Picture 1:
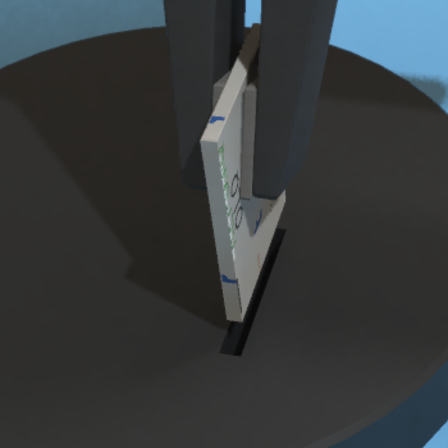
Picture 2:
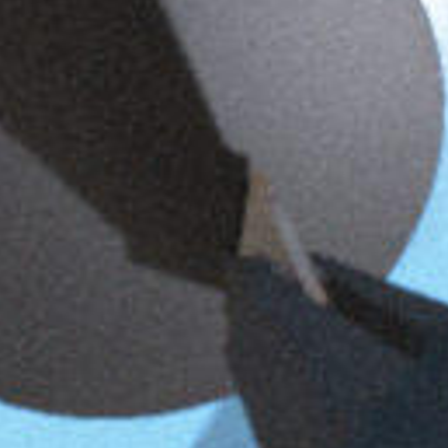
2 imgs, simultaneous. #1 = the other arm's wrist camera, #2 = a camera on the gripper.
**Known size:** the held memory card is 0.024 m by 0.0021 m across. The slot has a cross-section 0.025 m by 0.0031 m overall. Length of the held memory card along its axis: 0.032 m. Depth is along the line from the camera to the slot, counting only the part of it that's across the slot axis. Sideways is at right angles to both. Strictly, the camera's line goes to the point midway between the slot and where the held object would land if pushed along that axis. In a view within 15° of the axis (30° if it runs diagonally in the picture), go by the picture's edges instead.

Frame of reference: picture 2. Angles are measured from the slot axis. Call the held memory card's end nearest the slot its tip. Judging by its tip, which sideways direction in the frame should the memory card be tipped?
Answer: Left
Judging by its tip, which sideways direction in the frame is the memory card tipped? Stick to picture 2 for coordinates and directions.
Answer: Right
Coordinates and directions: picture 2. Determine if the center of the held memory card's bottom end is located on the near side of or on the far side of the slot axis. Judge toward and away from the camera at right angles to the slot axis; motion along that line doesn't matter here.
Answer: near side
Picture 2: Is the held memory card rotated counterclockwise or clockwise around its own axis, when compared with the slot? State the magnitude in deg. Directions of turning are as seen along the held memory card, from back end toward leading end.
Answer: 0 degrees
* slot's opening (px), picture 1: [254, 288]
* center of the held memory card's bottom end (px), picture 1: [257, 258]
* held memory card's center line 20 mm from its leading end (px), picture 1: [244, 150]
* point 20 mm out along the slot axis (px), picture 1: [245, 181]
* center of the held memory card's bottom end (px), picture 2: [247, 240]
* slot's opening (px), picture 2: [242, 247]
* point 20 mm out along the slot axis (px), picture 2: [275, 325]
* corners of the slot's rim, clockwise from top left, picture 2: [242, 177], [262, 176], [240, 311], [222, 312]
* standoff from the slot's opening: 0.3 cm
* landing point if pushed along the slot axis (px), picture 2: [243, 230]
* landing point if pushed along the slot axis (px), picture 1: [258, 272]
